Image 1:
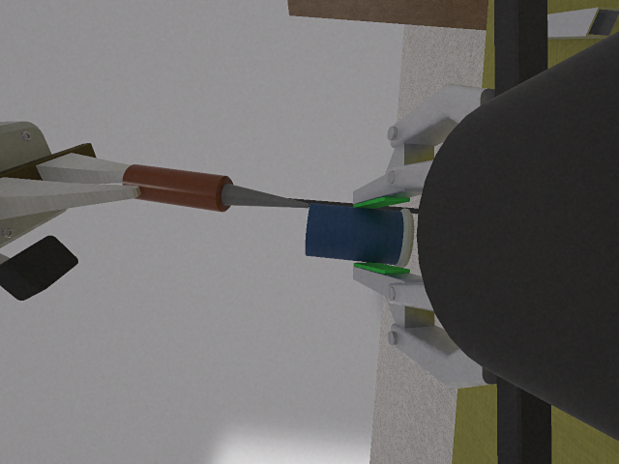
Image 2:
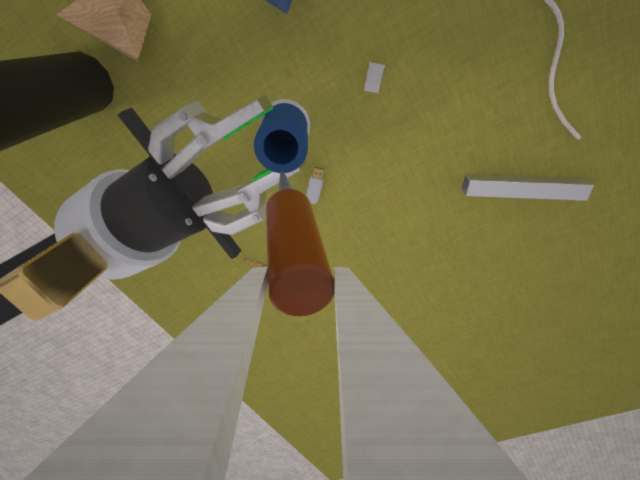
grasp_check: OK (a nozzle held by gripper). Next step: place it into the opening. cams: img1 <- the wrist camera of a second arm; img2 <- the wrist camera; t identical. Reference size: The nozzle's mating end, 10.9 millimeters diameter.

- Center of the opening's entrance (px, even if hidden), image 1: (308, 229)
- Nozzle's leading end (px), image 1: (308, 205)
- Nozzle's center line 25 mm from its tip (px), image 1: (258, 198)
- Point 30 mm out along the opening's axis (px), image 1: (248, 223)
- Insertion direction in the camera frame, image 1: [0.99, 0.10, -0.08]
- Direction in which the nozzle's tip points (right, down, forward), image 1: [0.97, 0.15, -0.18]
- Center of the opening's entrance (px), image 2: (280, 147)
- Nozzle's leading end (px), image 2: (282, 173)
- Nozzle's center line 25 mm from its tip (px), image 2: (285, 192)
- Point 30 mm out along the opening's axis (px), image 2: (276, 168)
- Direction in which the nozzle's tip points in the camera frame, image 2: [-0.15, -0.51, 0.85]
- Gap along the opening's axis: 0.5 mm
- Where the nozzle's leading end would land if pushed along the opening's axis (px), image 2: (282, 172)
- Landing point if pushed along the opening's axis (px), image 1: (309, 206)
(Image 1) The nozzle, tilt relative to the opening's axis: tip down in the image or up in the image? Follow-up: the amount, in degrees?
3° down
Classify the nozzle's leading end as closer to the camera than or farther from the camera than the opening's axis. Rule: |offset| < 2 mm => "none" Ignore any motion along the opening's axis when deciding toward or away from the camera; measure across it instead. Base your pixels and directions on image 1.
Closer
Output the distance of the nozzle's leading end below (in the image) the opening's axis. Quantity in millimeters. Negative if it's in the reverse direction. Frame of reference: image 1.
-11.3
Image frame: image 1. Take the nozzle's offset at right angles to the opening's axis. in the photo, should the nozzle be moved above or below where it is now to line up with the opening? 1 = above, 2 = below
2
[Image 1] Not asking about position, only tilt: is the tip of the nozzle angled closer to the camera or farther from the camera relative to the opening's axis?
Closer
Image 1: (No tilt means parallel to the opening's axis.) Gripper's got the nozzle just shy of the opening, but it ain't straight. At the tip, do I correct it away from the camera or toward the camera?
Away
